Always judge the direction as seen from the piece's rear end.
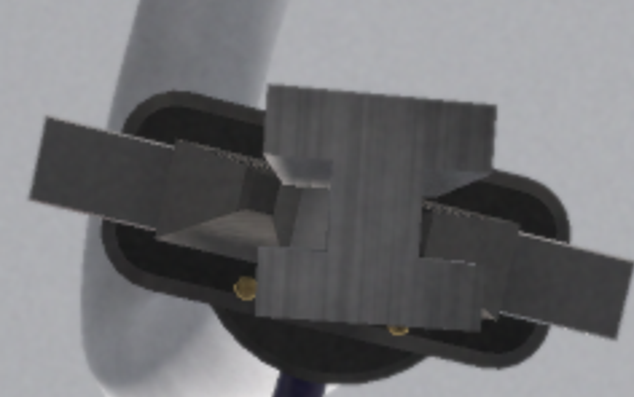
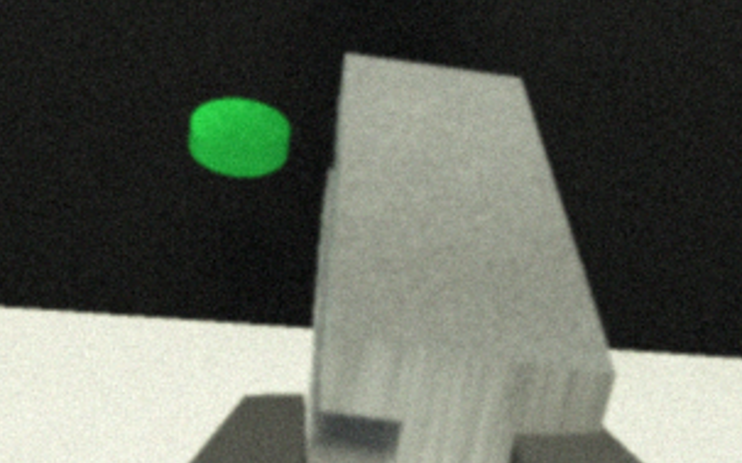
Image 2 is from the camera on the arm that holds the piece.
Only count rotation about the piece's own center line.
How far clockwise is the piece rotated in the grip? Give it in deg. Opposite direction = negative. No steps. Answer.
+9

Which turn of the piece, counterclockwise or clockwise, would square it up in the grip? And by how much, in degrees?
Counterclockwise, 9°
